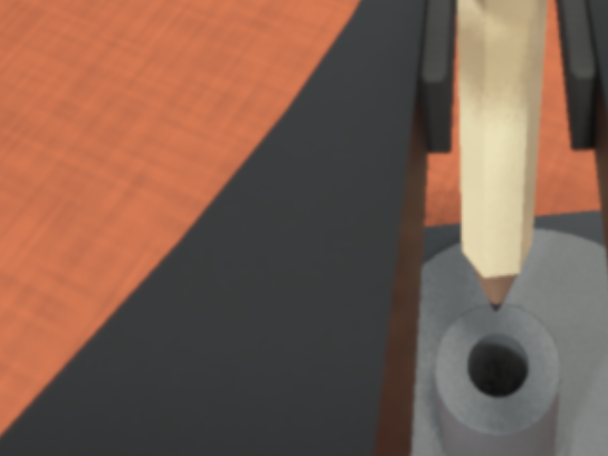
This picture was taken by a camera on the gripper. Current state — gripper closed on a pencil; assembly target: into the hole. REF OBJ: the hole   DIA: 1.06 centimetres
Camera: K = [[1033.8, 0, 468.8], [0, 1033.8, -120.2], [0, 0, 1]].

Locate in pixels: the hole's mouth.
(498, 365)

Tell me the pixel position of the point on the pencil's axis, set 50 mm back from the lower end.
(500, 104)

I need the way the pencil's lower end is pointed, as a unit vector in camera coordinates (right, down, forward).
[0.01, 0.76, 0.65]

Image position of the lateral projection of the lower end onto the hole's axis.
(496, 295)

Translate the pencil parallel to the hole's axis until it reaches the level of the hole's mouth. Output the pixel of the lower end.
(497, 377)

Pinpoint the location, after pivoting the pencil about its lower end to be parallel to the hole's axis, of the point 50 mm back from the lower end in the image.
(491, 126)

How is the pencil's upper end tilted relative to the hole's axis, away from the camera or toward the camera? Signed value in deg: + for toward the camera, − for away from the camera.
-3

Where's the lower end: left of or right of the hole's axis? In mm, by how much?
Left, 0.1 mm

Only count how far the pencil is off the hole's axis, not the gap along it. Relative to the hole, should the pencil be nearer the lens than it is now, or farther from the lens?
Farther

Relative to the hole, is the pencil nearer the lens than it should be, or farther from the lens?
Nearer
